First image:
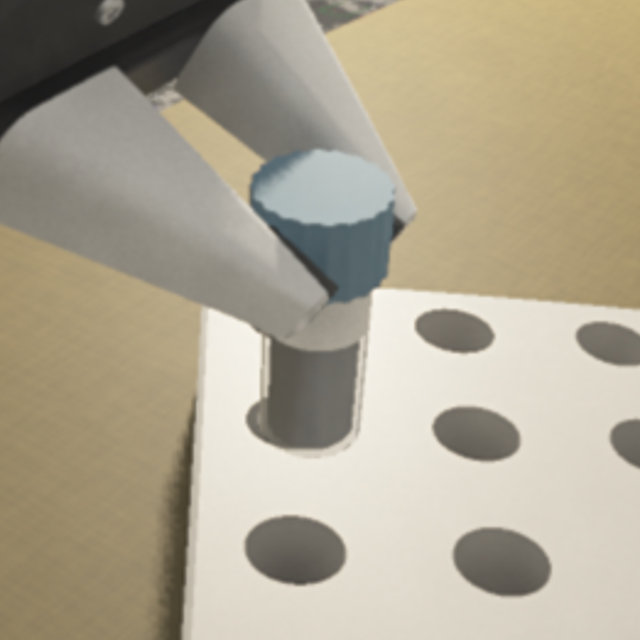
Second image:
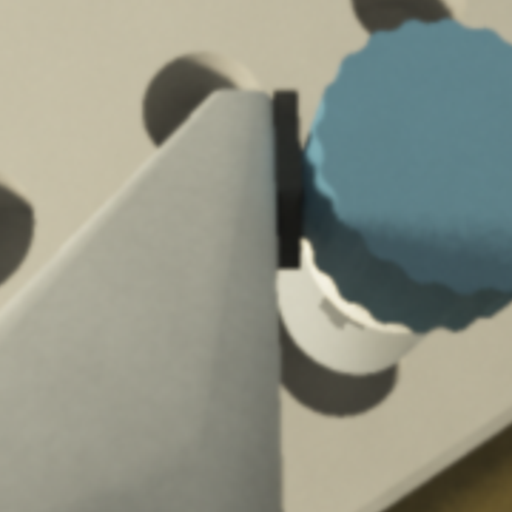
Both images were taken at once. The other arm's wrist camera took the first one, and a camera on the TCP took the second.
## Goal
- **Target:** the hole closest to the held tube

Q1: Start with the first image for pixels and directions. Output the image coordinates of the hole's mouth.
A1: [295, 549]
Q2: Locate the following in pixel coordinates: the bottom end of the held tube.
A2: [309, 427]
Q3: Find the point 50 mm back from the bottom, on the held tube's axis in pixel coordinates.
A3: [322, 188]
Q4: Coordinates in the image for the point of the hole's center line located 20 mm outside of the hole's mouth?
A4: [305, 469]
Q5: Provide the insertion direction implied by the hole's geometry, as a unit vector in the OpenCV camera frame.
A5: [0.01, 0.73, 0.68]
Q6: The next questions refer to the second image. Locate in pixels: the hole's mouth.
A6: [336, 339]
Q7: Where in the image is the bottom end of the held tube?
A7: [351, 293]
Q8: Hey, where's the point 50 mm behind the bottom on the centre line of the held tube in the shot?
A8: [454, 148]
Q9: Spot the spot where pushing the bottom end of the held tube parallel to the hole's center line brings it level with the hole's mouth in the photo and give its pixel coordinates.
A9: [335, 341]
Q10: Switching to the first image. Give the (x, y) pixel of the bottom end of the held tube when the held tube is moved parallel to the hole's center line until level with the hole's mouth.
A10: [295, 548]
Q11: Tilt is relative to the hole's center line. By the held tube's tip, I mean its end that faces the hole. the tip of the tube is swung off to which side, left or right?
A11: right
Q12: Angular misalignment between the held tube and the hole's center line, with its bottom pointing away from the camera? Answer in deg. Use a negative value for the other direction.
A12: 5
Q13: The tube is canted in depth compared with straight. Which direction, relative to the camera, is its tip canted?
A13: Away from the camera
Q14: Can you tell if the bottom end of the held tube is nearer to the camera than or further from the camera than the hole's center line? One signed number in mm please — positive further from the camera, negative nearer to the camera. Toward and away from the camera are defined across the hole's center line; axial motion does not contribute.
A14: 0.2
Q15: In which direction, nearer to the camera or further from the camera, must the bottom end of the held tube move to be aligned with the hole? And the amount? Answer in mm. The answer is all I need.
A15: Nearer, 0.2 mm
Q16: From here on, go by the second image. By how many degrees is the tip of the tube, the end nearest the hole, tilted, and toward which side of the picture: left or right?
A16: 5° to the left
